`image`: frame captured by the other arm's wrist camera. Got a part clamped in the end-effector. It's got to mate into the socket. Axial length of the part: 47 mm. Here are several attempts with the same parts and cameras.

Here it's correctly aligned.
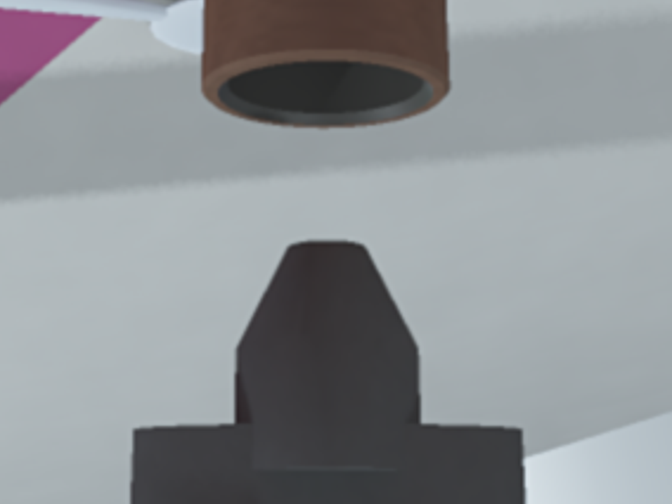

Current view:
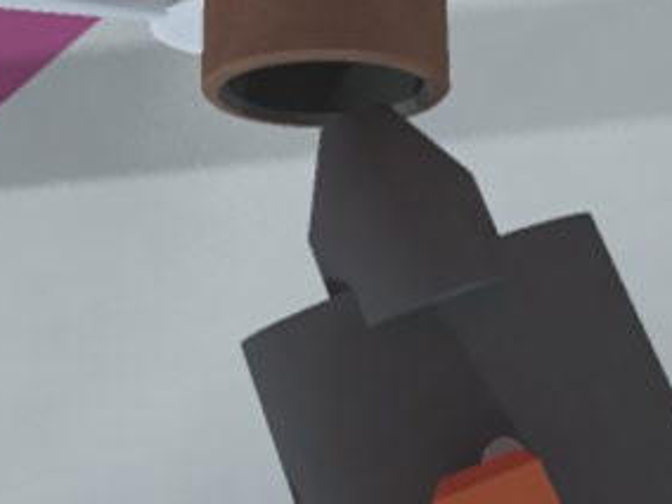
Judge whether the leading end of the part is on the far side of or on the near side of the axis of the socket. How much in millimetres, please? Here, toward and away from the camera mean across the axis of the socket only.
0 mm
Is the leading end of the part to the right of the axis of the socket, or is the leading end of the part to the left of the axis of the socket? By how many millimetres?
right, 2 mm
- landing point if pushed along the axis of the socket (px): (355, 93)
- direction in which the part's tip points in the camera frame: [-0.34, -0.84, 0.43]

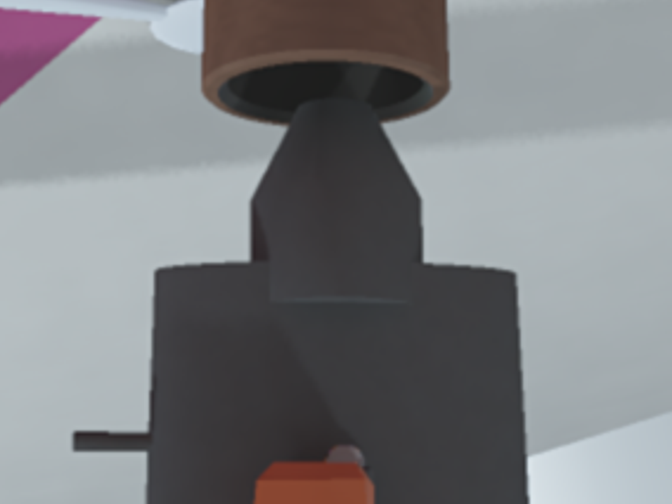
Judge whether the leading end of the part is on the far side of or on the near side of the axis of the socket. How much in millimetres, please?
far side, 3 mm
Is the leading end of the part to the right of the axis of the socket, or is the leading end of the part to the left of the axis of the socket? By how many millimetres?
right, 1 mm
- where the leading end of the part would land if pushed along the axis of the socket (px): (335, 107)
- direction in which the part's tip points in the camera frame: [0.00, -0.92, 0.39]

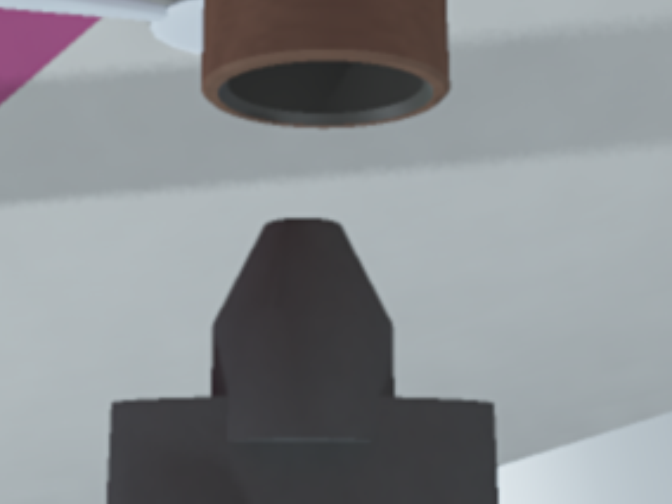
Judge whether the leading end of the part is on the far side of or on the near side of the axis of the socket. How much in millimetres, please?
far side, 1 mm
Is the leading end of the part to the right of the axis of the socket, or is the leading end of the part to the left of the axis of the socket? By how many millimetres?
left, 2 mm
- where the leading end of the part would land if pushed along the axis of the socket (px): (302, 99)
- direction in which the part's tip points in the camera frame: [0.00, -0.92, 0.40]

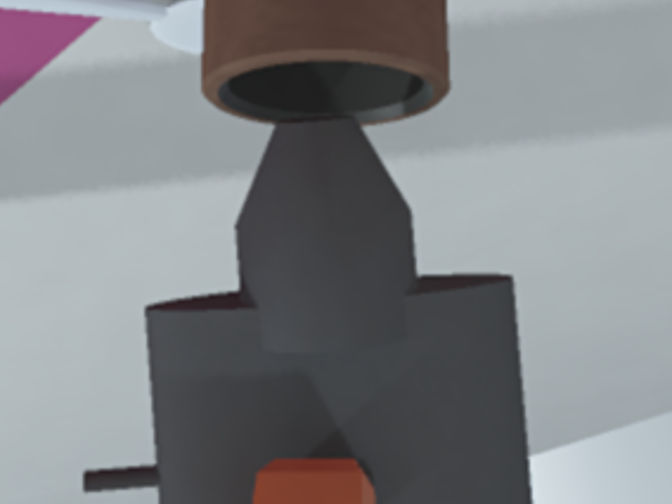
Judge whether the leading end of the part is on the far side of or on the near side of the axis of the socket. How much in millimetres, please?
near side, 3 mm
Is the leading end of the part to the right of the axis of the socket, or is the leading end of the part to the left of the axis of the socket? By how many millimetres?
left, 1 mm
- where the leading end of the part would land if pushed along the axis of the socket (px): (315, 84)
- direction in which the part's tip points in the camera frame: [-0.08, -1.00, 0.05]

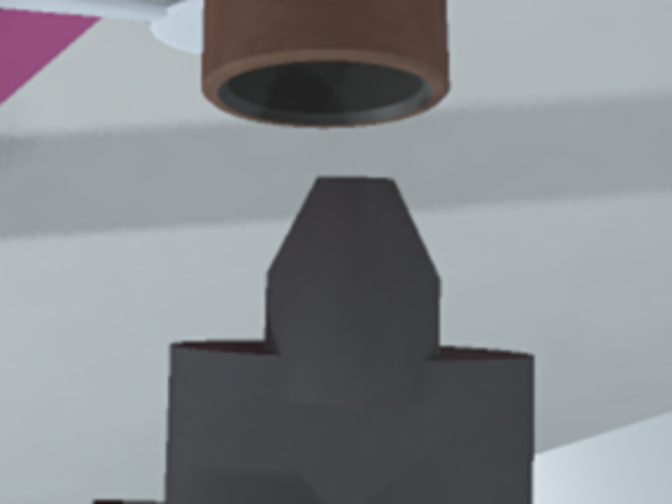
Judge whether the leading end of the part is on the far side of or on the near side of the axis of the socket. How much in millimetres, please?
far side, 2 mm
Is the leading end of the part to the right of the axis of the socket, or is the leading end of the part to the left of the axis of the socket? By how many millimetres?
right, 2 mm
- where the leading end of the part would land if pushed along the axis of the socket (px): (354, 100)
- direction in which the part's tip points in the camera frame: [0.03, -0.99, 0.12]

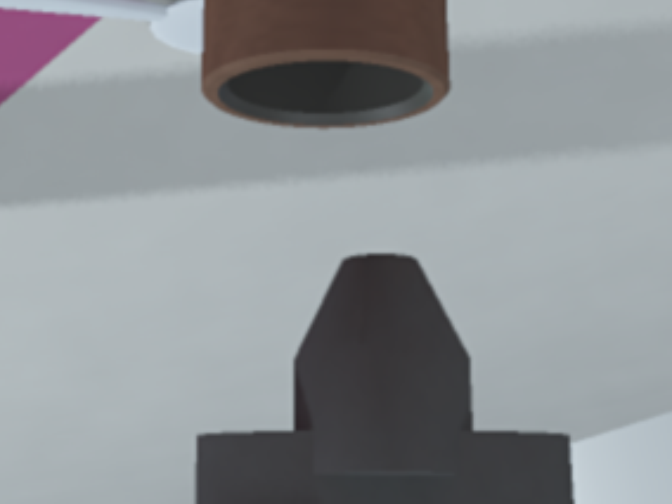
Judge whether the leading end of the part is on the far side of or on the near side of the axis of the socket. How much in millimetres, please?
far side, 5 mm
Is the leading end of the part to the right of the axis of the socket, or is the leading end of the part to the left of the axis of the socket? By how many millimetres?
right, 4 mm
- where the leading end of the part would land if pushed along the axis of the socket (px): (376, 113)
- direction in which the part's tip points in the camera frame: [0.00, -0.92, 0.39]

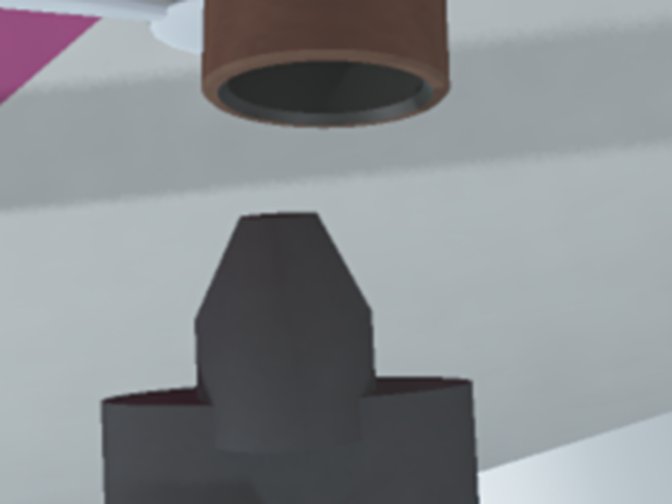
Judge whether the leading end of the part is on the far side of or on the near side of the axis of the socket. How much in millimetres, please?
0 mm
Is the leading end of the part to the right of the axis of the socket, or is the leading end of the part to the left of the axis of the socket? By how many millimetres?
left, 4 mm
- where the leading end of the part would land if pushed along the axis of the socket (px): (279, 95)
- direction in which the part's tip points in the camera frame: [-0.05, -0.99, 0.11]
